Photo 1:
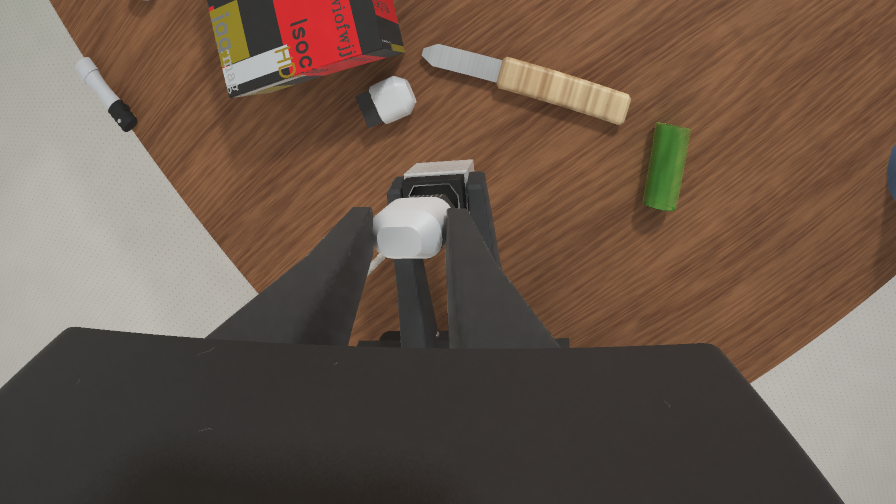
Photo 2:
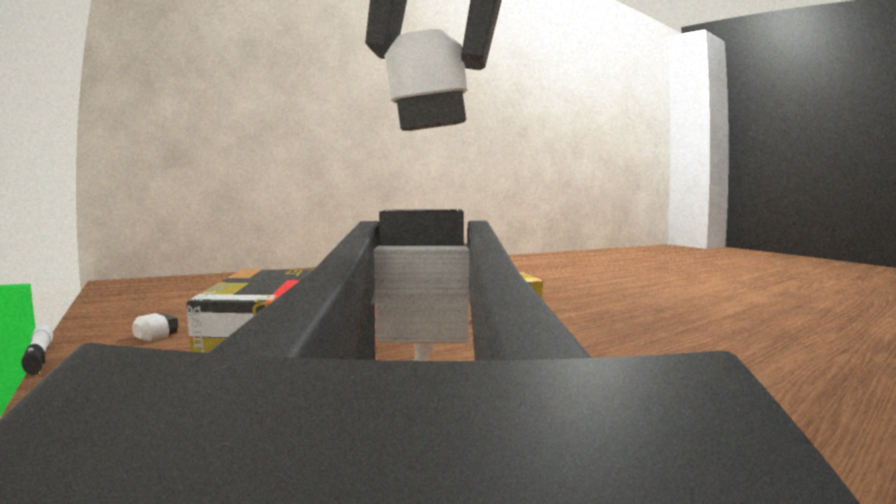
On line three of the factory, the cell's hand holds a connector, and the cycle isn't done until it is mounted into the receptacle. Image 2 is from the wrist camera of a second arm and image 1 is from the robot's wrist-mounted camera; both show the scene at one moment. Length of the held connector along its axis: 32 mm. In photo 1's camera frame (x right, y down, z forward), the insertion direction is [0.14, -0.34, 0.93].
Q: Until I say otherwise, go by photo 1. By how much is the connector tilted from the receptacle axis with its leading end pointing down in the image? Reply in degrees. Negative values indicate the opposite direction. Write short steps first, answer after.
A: Leading end at [428, 210]
30 mm back along its center line: [400, 239]
If it were straight, that would be at [412, 234]
The difference has a component of 5.7 px down in the image
At about 2.92 px/mm, that's 5.7 / 2.92 = 2.0 mm
Its tail end leans asin(2.0 / 30) = 4° that way, so its leading end points up in the image
=> -4
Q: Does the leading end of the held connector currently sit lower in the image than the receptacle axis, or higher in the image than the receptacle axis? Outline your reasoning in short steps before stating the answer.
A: Leading end at [428, 210], receptacle at [432, 200]
Gap along the axis ≈ 27.6 mm
Pushed straight in, it lands at [440, 194]
Its miss has a component of 6.4 px up in the image
Scale that way ≈ 2.25 px/mm
Offset = 6.4 / 2.25 = 2.8 mm
=> higher
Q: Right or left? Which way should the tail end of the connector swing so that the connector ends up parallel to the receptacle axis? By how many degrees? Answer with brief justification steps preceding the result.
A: Leading end at [428, 210]
30 mm back along its center line: [400, 239]
If it were straight, that would be at [412, 234]
The difference has a component of 11.7 px left
At about 2.99 px/mm, that's 11.7 / 2.99 = 3.9 mm
Its tail end leans asin(3.9 / 30) = 7° that way, so its leading end points right
=> right, 7°
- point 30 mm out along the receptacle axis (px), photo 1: [419, 219]
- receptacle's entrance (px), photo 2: [422, 209]
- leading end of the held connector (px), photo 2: [433, 126]
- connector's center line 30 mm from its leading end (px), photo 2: [421, 39]
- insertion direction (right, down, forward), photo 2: [0.00, 0.99, 0.11]
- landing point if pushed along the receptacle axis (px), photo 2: [433, 209]
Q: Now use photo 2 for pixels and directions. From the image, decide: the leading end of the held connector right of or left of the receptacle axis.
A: right
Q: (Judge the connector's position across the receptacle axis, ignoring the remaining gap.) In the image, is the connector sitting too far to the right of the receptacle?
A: Yes
